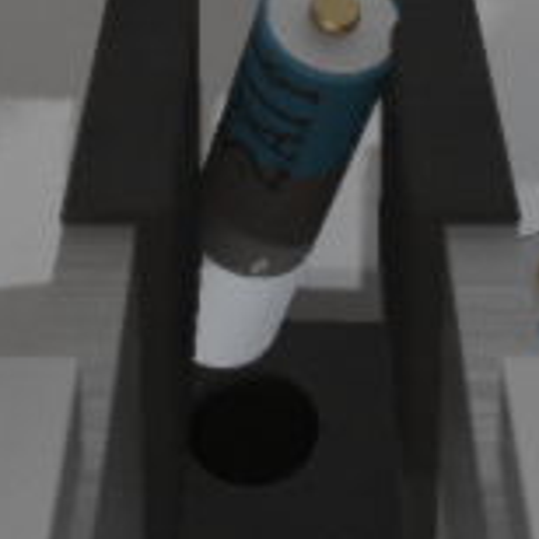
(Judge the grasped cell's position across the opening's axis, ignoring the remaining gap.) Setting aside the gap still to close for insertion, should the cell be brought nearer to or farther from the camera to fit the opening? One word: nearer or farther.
nearer
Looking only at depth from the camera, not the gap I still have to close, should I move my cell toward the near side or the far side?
Toward the near side.
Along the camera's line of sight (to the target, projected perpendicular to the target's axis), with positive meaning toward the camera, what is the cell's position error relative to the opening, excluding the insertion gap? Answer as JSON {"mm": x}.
{"mm": -2.2}
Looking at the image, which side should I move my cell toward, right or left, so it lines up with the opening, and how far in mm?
Right, 2.7 mm
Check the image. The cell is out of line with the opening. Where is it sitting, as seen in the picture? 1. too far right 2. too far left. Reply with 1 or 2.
2
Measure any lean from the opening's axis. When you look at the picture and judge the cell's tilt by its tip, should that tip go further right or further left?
The tip should go further right.
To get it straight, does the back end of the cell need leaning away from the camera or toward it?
Away from the camera
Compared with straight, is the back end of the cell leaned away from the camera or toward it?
Toward the camera
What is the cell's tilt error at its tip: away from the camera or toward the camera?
The tip is off by 8° away from the camera.
